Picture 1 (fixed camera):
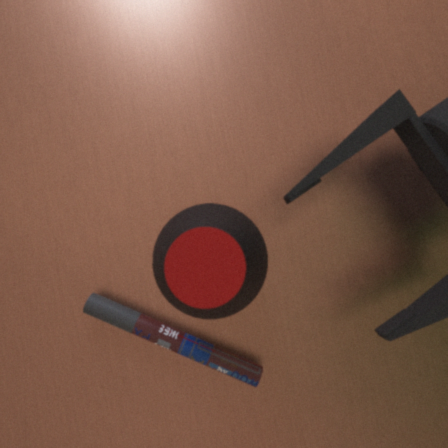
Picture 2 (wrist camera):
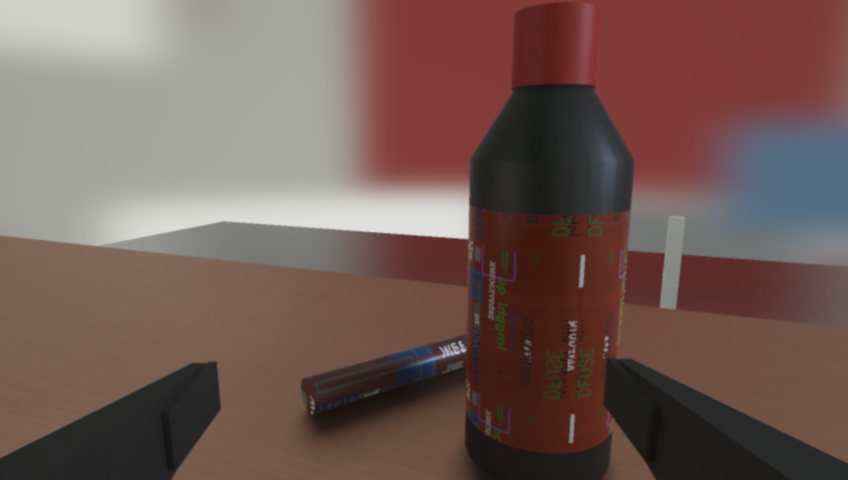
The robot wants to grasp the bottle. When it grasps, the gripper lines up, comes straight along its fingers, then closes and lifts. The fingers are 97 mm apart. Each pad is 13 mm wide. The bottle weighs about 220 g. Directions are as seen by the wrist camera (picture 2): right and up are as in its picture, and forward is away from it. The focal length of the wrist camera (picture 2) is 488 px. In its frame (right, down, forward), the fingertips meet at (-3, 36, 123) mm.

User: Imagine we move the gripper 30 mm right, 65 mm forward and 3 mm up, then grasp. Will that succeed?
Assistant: Yes.
